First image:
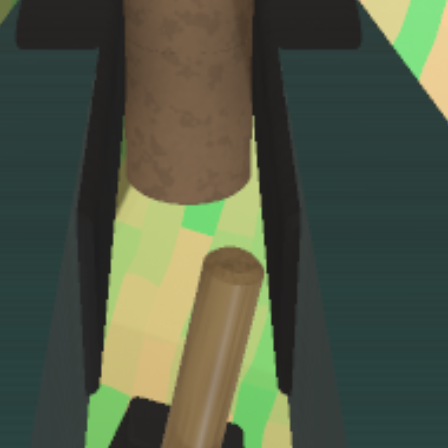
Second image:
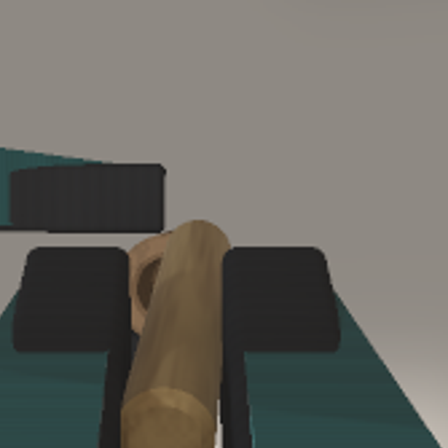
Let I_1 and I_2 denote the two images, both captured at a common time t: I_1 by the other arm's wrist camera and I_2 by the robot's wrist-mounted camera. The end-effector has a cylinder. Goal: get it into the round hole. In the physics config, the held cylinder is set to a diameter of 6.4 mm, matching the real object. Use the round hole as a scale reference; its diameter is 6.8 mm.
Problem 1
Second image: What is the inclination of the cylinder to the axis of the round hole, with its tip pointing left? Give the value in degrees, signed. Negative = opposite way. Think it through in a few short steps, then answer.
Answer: Tip at (198, 250)
50 mm back along its center line: (166, 429)
If it were straight, that would be at (126, 288)
The difference has a component of 38.1 px right
At about 15.83 px/mm, that's 38.1 / 15.83 = 2.4 mm
Its rear end leans asin(2.4 / 50) = 3° that way, so its tip points left
Final answer: 3
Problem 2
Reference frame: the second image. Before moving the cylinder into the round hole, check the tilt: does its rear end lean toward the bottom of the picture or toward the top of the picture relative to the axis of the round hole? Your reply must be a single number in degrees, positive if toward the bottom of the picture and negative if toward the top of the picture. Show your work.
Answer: Tip at (198, 250)
50 mm back along its center line: (166, 429)
If it were straight, that would be at (126, 288)
The difference has a component of 142.0 px toward the bottom of the picture
At about 15.82 px/mm, that's 142.0 / 15.82 = 9.0 mm
Its rear end leans asin(9.0 / 50) = 10° that way, so its tip points toward the top of the picture
Final answer: 10
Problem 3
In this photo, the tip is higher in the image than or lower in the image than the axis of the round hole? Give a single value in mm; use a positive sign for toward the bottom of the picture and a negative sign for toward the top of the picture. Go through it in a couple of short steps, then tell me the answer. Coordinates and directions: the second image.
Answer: Tip at (198, 250), round hole at (167, 289)
Gap along the axis ≈ 11.8 mm
Pushed straight in, it lands at (208, 244)
Its miss has a component of 44.7 px toward the top of the picture
Scale that way ≈ 9.4 px/mm
Offset = 44.7 / 9.4 = 4.8 mm
Final answer: -4.8
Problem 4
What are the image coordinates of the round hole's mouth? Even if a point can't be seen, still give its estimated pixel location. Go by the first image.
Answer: (188, 176)
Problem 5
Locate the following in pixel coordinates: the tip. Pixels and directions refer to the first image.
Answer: (235, 259)
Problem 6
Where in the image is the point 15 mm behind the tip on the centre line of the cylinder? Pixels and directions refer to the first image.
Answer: (208, 374)
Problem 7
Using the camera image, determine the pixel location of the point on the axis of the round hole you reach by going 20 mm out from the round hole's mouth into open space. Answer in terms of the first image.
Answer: (188, 352)
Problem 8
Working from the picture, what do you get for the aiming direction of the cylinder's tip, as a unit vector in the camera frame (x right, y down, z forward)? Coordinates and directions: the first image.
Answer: [0.18, -0.89, -0.43]
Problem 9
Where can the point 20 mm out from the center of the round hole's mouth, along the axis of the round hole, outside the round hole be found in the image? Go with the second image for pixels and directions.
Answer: (143, 305)
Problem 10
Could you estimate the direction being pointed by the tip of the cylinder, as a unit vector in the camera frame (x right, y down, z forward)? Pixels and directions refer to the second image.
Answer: [0.06, -0.31, 0.95]
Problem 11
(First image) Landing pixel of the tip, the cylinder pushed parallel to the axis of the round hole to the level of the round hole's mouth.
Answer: (237, 155)
